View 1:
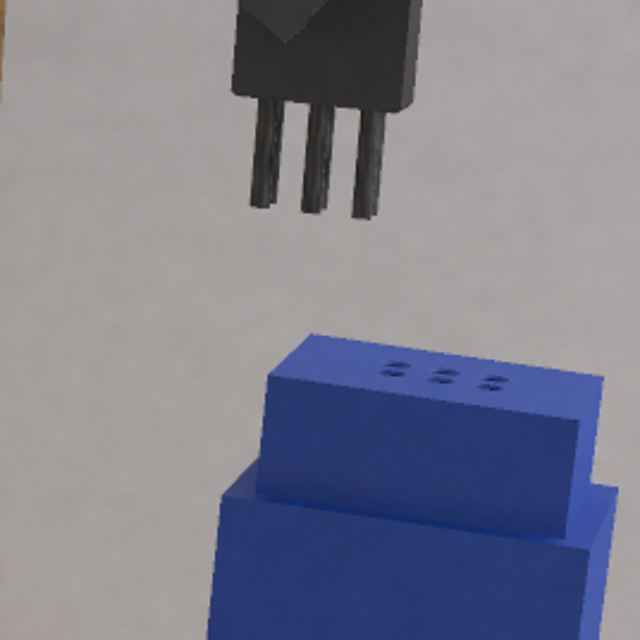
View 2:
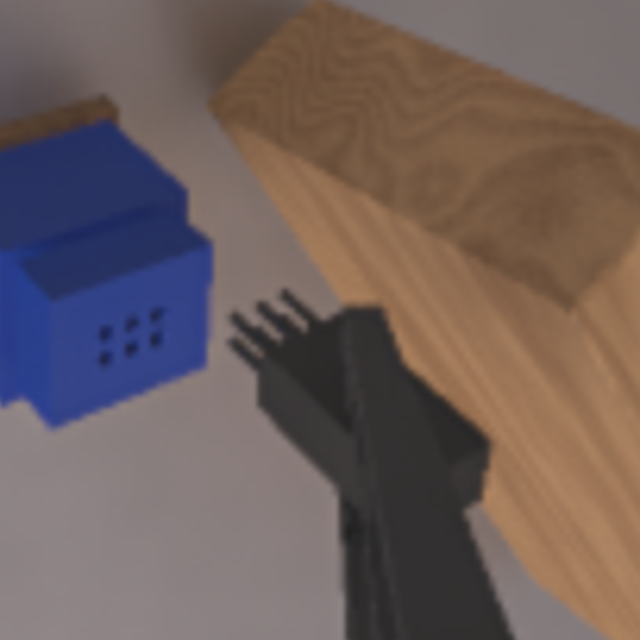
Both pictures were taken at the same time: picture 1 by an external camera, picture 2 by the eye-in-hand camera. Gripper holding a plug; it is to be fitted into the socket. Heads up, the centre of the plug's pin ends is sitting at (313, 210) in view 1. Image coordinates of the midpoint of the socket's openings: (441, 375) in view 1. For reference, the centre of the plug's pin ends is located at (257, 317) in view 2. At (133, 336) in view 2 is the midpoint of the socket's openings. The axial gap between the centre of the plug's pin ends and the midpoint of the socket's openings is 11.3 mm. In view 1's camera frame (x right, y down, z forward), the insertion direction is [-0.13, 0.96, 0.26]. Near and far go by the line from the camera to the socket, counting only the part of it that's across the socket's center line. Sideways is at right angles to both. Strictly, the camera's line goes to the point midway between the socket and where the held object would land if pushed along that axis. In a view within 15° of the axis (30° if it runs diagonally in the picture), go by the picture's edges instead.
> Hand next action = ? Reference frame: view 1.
Tilt the plug's tail end 2° nearer to the camera, pivoting on its leading end. Shift the plug 10 mm to the right and 5 mm further from the camera. Then guide it straight in.
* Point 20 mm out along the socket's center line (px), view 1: (474, 92)
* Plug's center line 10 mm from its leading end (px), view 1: (326, 63)
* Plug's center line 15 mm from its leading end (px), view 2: (344, 399)
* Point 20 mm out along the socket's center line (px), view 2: (231, 442)
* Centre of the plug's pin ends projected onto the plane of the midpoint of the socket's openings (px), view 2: (201, 264)
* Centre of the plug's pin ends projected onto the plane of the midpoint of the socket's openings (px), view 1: (296, 372)
